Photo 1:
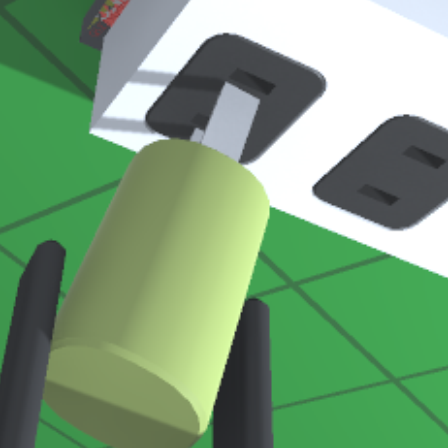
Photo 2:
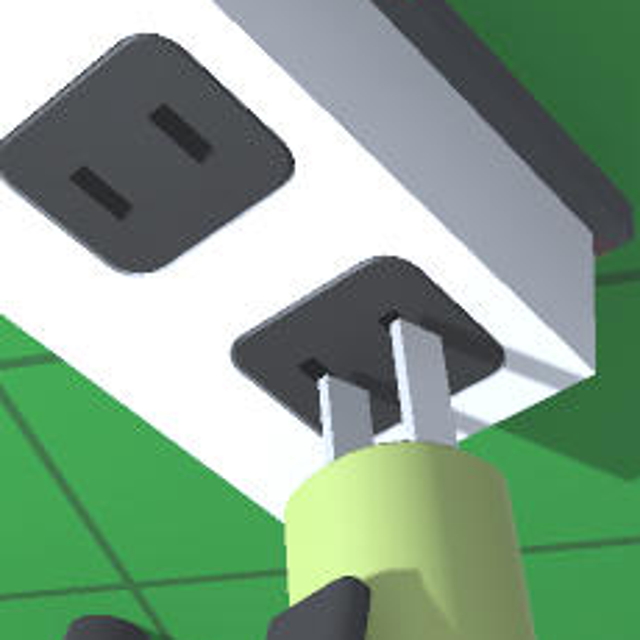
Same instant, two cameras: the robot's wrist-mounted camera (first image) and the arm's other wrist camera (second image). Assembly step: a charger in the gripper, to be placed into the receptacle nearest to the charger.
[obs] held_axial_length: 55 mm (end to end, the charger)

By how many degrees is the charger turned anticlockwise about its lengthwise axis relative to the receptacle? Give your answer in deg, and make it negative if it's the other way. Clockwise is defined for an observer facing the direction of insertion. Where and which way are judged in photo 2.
7
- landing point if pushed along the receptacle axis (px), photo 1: [225, 111]
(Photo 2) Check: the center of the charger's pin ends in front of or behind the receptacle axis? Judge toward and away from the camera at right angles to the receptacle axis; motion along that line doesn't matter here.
in front
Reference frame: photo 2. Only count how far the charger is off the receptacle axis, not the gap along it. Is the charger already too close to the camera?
Yes
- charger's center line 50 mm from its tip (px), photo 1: [127, 371]
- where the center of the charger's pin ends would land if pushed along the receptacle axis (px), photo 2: [379, 350]
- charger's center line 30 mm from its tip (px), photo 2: [408, 598]
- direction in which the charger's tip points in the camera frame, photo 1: [0.34, -0.57, 0.75]
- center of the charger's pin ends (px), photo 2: [378, 356]
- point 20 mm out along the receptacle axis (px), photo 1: [231, 200]
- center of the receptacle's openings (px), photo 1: [232, 104]
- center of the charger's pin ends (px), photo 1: [225, 115]
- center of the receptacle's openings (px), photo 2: [366, 357]
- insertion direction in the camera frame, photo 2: [0.10, -0.66, 0.74]
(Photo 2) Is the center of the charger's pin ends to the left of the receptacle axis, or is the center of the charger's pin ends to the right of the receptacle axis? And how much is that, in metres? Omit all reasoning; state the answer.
right, 0.0014 m
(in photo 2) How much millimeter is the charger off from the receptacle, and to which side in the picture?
1.4 mm to the right
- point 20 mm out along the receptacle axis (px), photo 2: [343, 493]
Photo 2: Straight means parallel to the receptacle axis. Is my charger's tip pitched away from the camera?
No.
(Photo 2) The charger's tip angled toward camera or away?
toward
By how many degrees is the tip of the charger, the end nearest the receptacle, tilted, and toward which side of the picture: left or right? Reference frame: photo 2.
13° to the left
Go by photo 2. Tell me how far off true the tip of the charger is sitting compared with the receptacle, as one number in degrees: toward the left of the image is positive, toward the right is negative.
13°
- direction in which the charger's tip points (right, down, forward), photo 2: [-0.11, -0.77, 0.63]
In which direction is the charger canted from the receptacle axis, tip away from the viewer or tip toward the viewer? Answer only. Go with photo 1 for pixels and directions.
away
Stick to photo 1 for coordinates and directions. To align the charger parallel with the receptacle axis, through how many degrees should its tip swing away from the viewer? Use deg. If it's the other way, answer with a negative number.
-5
